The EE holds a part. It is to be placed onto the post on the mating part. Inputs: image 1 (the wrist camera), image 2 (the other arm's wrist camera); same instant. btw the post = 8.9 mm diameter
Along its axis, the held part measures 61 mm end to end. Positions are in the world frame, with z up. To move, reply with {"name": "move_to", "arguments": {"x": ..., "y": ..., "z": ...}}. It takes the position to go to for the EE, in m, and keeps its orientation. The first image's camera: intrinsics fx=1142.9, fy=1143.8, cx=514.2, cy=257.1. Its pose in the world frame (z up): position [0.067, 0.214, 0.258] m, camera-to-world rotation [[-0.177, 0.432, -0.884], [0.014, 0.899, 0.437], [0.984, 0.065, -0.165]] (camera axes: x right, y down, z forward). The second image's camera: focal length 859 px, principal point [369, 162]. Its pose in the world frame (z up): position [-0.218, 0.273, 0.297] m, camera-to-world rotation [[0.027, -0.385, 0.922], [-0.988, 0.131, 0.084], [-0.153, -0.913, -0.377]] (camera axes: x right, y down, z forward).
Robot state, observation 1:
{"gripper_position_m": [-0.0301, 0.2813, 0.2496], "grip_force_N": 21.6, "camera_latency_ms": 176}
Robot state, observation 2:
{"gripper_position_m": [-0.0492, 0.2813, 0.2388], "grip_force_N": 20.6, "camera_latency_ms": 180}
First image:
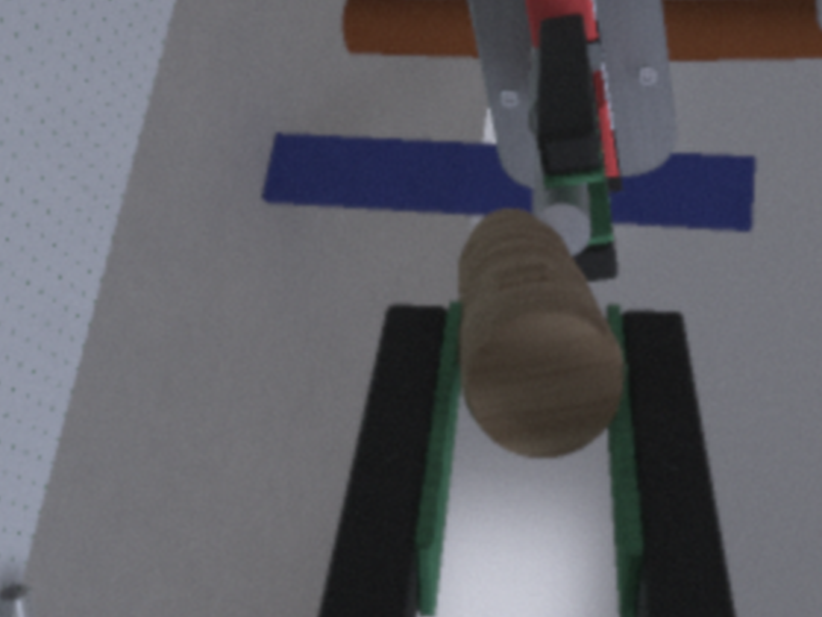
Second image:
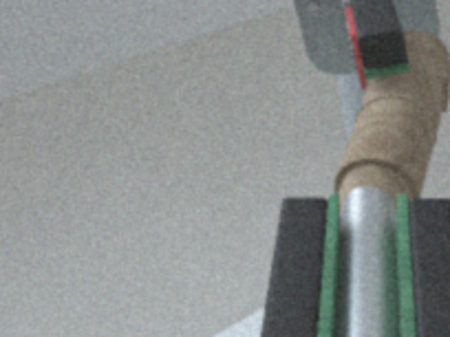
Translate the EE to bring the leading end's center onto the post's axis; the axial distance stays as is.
{"name": "move_to", "arguments": {"x": -0.0504, "y": 0.2788, "z": 0.2466}}
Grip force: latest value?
20.6 N
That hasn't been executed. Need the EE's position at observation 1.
[-0.0301, 0.2813, 0.2496]
